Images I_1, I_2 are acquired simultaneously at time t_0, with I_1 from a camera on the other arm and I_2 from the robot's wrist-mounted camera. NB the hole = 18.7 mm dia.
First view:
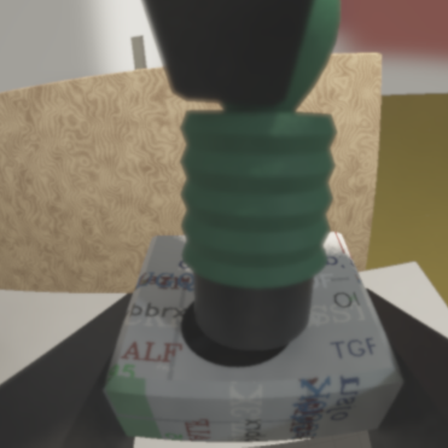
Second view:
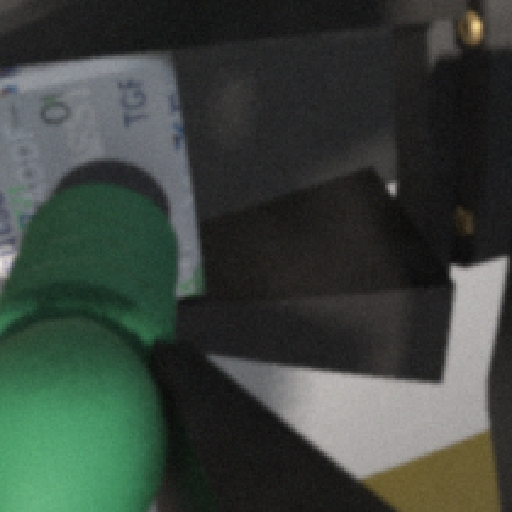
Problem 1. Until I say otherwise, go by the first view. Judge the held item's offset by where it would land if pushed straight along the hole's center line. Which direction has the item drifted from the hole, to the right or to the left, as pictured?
It has drifted to the right.

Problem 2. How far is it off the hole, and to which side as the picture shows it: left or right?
2.3 mm to the right

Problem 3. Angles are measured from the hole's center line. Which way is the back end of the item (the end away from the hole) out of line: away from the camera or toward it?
Away from the camera

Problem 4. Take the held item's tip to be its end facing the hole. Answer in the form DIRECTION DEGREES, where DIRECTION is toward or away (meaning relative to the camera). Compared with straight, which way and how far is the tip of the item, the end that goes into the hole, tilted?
toward 13

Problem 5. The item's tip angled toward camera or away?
toward

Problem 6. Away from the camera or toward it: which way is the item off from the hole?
toward

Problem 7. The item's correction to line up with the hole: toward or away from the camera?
Away

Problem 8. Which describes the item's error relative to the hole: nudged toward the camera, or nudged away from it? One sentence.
It's nudged toward the camera.
